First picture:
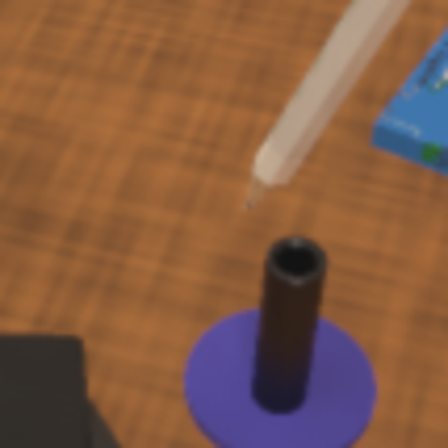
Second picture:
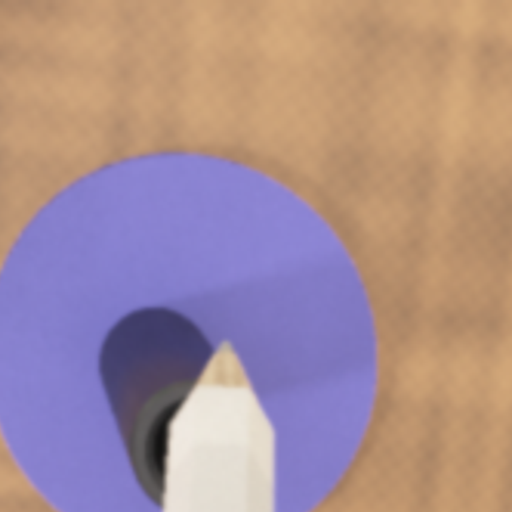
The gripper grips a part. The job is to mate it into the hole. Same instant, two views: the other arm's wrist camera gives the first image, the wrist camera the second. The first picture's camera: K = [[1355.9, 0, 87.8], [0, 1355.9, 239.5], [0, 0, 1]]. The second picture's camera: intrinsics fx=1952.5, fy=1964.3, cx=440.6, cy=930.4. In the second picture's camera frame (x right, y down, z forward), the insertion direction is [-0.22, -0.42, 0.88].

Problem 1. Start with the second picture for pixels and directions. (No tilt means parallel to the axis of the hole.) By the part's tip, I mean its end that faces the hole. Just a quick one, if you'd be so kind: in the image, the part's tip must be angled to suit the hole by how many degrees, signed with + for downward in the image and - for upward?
+17°

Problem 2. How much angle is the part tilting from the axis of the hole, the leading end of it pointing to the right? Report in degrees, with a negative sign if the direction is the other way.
+8

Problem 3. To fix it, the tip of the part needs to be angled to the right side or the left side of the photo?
It needs to be angled to the left side.

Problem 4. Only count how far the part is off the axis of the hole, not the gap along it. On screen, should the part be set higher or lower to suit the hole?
lower
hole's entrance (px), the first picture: x=296, y=257
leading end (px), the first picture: x=247, y=207
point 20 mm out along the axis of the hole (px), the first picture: x=305, y=191
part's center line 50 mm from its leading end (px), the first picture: x=341, y=61
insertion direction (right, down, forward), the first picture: [0.02, 0.68, 0.73]
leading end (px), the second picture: x=226, y=345
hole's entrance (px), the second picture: x=199, y=451
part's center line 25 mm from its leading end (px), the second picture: x=219, y=493
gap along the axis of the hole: 12 mm
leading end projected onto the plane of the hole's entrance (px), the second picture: x=211, y=325
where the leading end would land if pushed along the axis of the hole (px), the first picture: x=243, y=245
